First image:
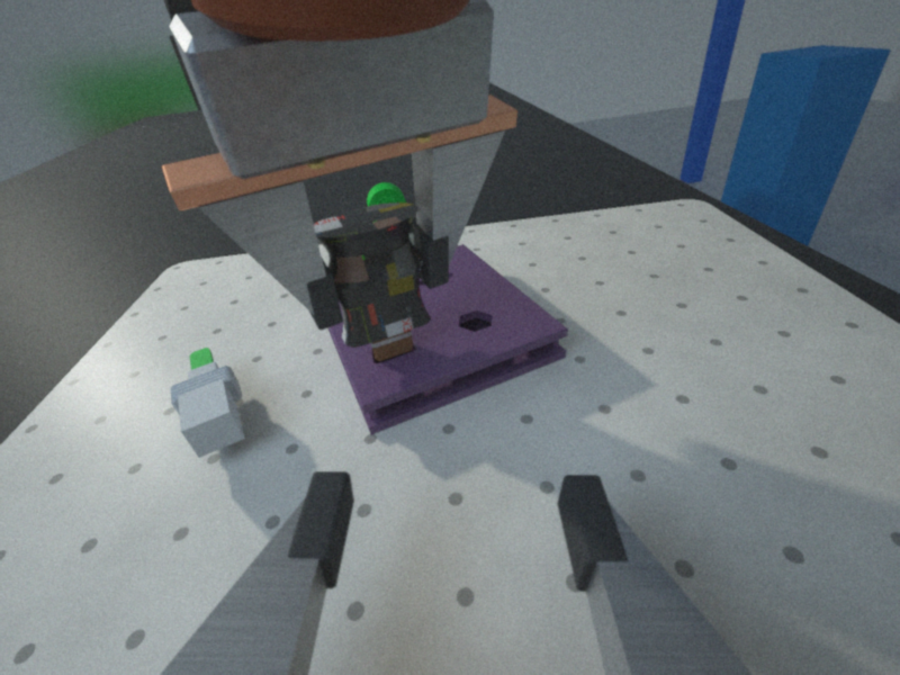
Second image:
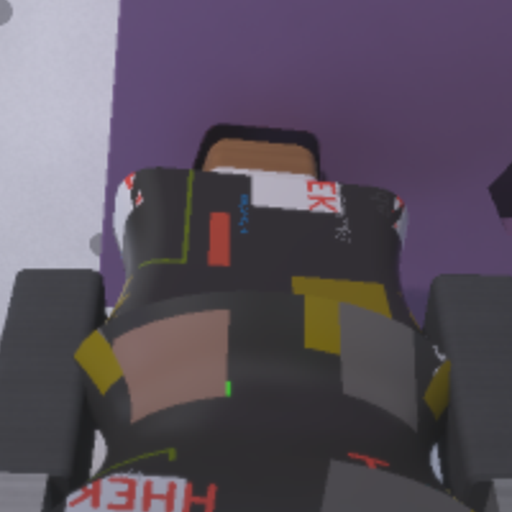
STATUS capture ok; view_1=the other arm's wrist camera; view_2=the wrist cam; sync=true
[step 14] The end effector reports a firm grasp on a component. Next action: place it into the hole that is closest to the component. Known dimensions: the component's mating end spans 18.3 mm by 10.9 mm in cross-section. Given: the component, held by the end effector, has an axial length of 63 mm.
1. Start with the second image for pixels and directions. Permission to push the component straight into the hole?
Not yet. Shift the component 1 mm towards the camera. Then push it straight in.
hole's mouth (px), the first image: (392,349)
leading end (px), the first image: (392,350)
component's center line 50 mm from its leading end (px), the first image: (370,250)
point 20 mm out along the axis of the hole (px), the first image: (383,313)
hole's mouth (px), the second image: (259,165)
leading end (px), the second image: (258,170)
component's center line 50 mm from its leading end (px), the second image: (269,448)
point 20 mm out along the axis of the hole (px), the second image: (261,252)
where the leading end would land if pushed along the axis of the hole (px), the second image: (258,169)
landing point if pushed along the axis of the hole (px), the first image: (392,350)

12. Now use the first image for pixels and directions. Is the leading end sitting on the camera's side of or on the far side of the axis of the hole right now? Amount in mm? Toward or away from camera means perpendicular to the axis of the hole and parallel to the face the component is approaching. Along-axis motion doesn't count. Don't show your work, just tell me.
camera's side, 1 mm

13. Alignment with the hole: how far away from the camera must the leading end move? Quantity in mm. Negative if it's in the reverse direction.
1
